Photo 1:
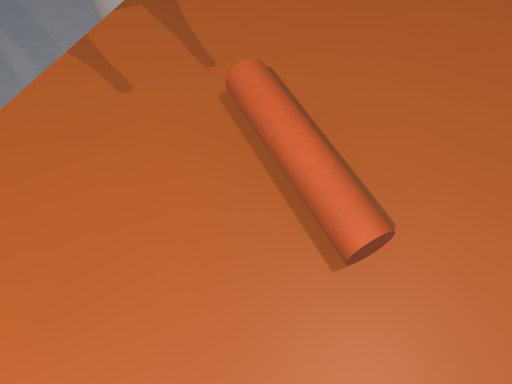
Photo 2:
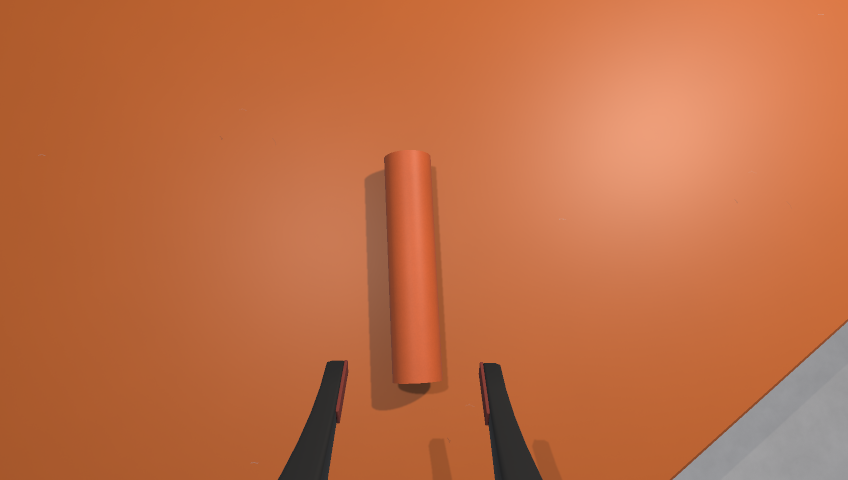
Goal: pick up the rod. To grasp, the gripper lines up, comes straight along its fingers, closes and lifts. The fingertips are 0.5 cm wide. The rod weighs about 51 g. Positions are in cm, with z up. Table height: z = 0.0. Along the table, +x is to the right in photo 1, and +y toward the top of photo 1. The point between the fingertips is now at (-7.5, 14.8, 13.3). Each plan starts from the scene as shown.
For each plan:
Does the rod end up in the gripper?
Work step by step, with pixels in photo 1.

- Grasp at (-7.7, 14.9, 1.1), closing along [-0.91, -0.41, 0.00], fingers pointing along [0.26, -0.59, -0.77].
Open fingertips: (223, 102) and (284, 83)
Their height above the table: 1.1 cm
Way in: clear.
The fingers overlap it by 1.8 cm from their tips.
Width at the pads: 2.4 cm
Once gripped, the pads press on it about 5° from head-on.
Weight: about 51 g
Center of mass: (299, 151)
The pads can hold that.
Answer: Yes

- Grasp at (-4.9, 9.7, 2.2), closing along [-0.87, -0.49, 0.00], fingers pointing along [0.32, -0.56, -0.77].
Open fingertips: (282, 174) and (348, 142)
Their height above the table: 2.2 cm
Way in: clear.
The fingers overlap it by 0.6 cm from their tips.
They meet a corner or a slope.
That's too steep for friction to hold.
Answer: No

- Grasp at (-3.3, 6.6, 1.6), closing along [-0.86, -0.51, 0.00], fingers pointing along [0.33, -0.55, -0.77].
Open fingertips: (321, 243) and (389, 204)
Their height above the table: 1.6 cm
Way in: clear.
The fingers overlap it by 1.3 cm from their tips.
Width at the pads: 2.4 cm
Once gripped, the pads press on it about 15° from head-on.
Weight: about 51 g
Center of mass: (299, 151)
The pads can hold that.
Answer: Yes

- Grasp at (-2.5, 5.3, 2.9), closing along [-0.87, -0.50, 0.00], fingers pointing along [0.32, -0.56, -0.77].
Open fingertips: (351, 263) and (426, 219)
Their height above the table: 2.9 cm
Way in: clear.
Between the pads: nothing. They close 0.4 cm to the side of it.
Answer: No

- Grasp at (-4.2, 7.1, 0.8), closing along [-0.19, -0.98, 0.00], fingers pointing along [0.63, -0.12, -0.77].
Open fingertips: (327, 259) and (335, 188)
Their height above the table: 0.8 cm
Way in: a finger hits the rod at (308, 155).
Answer: No
